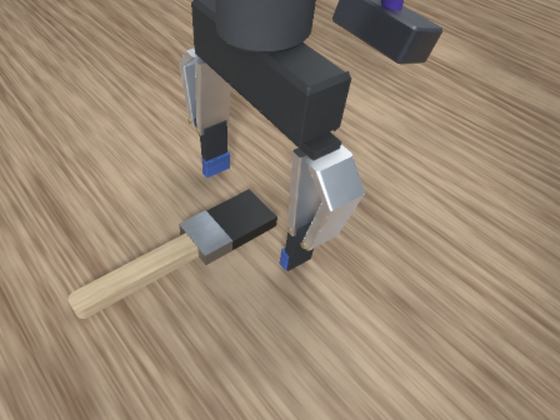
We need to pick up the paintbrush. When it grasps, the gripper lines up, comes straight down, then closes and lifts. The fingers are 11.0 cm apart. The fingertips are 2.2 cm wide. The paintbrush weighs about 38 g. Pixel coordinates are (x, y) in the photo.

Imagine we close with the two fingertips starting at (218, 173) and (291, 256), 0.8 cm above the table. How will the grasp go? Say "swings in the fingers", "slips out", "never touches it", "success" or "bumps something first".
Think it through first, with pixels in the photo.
Way in: clear.
The fingers overlap it by 0.4 cm from their tips.
Width at the pads: 4.0 cm
Once gripped, the pads press on it head-on.
Weight: about 38 g
Center of mass: (190, 245), 6.2 cm horizontally from the middle of where it's gripped
The pads can hold that.
Answer: success
